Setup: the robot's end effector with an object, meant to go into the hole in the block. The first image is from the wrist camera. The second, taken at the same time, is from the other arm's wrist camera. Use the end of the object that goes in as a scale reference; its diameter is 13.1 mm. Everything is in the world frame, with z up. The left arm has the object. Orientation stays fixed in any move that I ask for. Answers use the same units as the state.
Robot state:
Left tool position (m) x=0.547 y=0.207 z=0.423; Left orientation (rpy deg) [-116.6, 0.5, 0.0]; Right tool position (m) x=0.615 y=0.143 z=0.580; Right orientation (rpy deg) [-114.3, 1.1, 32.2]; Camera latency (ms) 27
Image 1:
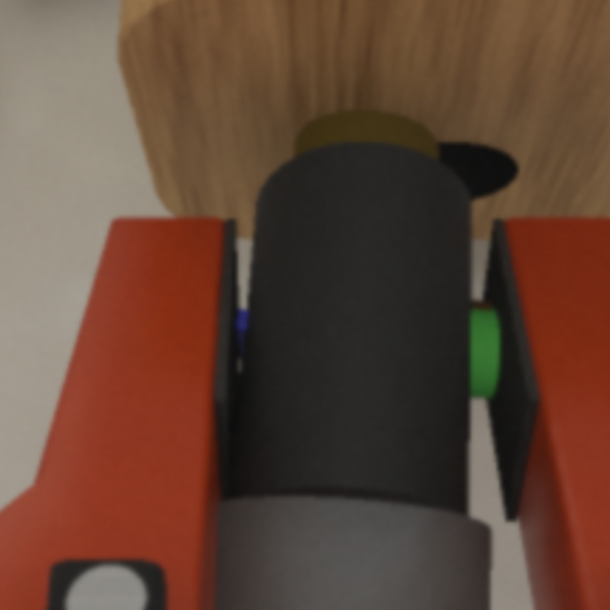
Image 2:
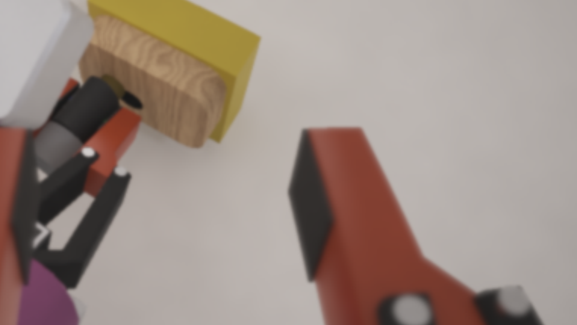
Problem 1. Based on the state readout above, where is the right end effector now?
x=0.615 y=0.143 z=0.580
